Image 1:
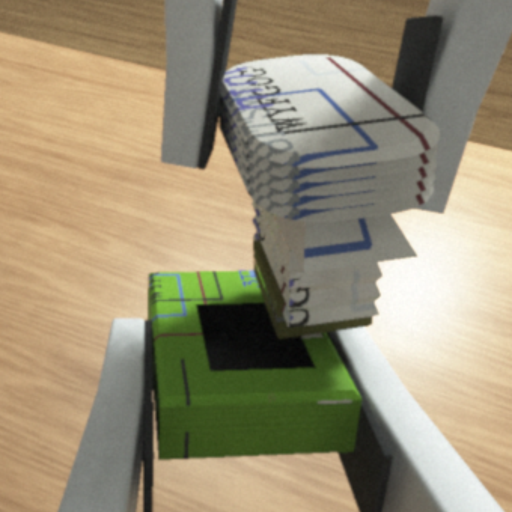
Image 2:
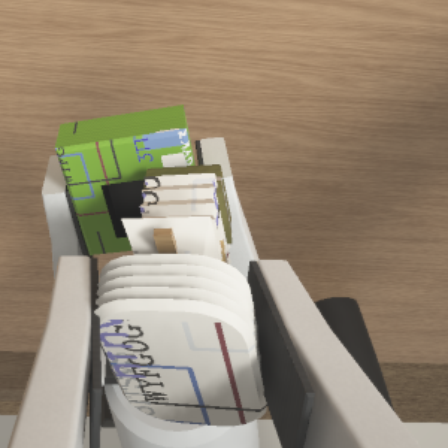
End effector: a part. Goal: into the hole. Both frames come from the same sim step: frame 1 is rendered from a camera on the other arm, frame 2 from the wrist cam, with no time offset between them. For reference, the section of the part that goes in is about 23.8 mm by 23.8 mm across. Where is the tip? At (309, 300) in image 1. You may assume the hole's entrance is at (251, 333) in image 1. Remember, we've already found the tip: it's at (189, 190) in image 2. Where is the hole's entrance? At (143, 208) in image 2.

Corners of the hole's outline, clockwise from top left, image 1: (195, 304), (285, 302), (315, 367), (210, 371)
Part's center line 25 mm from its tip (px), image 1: (310, 222)
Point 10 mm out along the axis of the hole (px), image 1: (254, 299)
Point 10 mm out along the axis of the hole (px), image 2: (143, 228)
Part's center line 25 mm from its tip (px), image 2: (186, 254)
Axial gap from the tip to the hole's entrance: 3 mm
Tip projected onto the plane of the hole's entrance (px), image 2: (188, 183)
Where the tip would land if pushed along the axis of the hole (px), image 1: (307, 311)

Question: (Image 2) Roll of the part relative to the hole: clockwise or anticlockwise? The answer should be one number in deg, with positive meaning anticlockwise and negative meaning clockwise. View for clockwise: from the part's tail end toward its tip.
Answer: 1

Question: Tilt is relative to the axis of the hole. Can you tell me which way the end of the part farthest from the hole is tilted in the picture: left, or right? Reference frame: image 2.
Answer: Left

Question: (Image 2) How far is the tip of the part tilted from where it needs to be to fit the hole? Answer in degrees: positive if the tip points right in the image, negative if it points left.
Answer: +6°

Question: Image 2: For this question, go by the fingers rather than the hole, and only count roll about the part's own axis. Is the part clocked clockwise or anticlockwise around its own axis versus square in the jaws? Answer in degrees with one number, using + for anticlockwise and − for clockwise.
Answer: 17

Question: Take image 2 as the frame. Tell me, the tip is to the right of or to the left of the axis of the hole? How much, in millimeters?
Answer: 16 mm right

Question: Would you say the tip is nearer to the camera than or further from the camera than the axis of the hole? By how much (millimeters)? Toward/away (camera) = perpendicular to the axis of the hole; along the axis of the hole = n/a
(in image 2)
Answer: 10 mm nearer

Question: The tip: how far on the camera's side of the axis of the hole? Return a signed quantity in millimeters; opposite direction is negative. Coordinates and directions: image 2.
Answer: 10

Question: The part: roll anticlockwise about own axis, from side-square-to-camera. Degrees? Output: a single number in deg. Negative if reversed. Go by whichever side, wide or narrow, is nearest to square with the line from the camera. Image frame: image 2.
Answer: 12

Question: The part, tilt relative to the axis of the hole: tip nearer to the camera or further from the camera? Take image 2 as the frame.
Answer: Nearer

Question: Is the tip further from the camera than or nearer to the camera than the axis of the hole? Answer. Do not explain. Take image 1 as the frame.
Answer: Further

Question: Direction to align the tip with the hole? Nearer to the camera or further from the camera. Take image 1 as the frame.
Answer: Nearer
